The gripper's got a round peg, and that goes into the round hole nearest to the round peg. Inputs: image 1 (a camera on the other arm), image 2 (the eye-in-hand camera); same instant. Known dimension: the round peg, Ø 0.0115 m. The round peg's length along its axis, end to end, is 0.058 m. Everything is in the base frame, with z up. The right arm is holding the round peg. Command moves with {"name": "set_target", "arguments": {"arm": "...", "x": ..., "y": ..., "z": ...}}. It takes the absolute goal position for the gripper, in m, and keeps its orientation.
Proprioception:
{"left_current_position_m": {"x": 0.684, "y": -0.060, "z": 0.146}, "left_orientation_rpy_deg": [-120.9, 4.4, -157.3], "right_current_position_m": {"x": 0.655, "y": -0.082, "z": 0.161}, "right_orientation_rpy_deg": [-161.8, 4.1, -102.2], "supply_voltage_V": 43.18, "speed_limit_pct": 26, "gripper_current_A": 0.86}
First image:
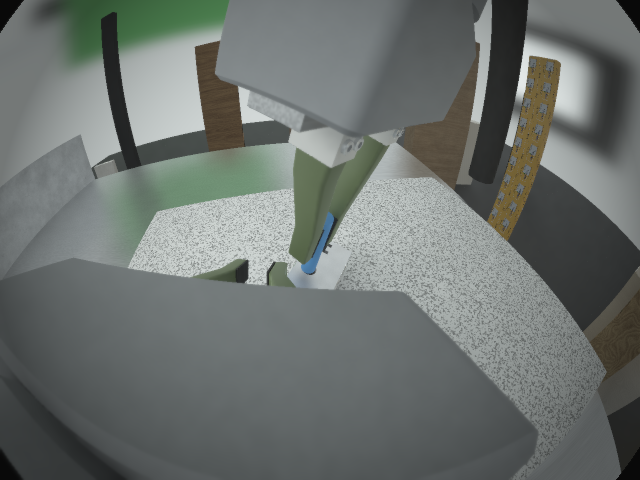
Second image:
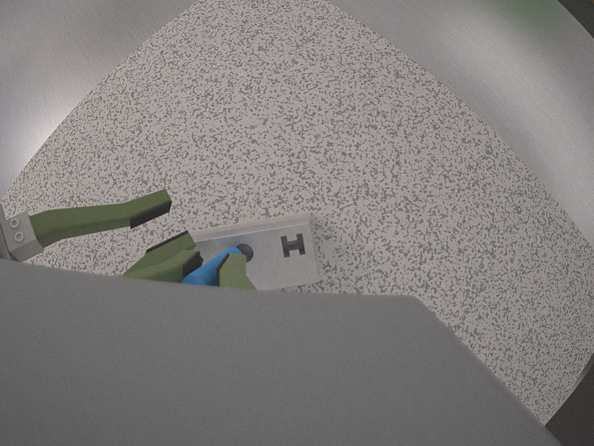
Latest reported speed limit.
26%
